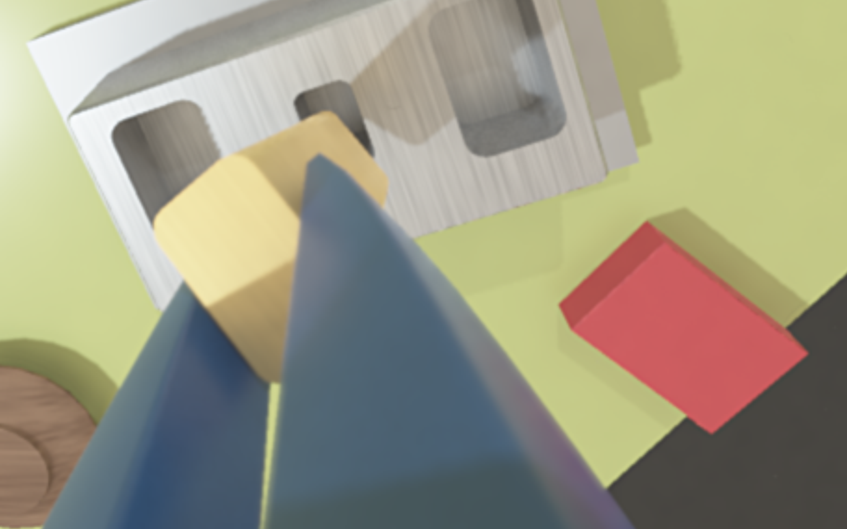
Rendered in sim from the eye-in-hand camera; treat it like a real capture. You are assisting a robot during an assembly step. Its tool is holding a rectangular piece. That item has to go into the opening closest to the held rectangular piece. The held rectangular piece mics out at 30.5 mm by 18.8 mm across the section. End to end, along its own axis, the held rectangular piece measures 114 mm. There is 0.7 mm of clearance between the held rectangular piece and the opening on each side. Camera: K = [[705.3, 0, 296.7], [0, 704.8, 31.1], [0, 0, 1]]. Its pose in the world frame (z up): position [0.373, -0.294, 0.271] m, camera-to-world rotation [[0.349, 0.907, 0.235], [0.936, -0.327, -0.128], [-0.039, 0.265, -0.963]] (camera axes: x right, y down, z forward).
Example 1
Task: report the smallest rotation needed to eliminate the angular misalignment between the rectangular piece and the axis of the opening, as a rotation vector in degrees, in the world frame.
[0, 20, 0]
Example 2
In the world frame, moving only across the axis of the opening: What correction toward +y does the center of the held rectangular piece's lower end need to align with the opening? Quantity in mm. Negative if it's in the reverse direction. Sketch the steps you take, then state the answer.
Move to the right ≈ -0.4 mm, along [0.31, 0.95, 0.00]
Move further from the camera ≈ -2.1 mm, along [0.95, -0.31, 0.00]
y: -0.4 × 0.95 + -2.1 × -0.31 = 0.3 mm
Answer: 0.3
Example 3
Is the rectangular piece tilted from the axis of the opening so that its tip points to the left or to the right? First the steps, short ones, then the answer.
Tip at [337, 164]
50 mm back along its center line: [315, 192]
If it were straight, that would be at [340, 259]
The difference has a component of 23.2 px to the left
At about 4.27 px/mm, that's 23.2 / 4.27 = 5.4 mm
Its rear end leans asin(5.4 / 50) = 6° that way, so its tip points to the right
Answer: right
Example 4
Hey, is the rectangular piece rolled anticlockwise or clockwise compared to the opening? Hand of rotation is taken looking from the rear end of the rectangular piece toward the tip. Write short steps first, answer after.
Across its tip, its midline runs from [304, 125] to [370, 204]
Matched to the opening, that would run from [321, 116] to [353, 213]
So it's rolled about 22° anticlockwise
Answer: anticlockwise
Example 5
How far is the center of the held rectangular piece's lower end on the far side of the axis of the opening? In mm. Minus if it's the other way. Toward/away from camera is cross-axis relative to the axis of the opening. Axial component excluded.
2.1
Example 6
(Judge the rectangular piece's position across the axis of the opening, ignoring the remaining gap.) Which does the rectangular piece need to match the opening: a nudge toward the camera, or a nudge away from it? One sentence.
It needs a nudge toward the camera.
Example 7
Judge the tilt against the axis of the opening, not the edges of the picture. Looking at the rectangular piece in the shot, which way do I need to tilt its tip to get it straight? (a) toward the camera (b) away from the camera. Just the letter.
a
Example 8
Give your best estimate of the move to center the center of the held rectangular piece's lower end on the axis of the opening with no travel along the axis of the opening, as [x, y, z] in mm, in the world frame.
[-2.2, 0.2, 0.0]
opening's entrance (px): [334, 128]
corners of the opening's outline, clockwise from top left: [289, 95], [347, 76], [378, 160], [322, 178]
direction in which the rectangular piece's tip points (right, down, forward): [0.16, 0.05, 0.99]
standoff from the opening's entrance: 22.6 mm
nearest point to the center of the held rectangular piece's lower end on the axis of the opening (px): [335, 158]
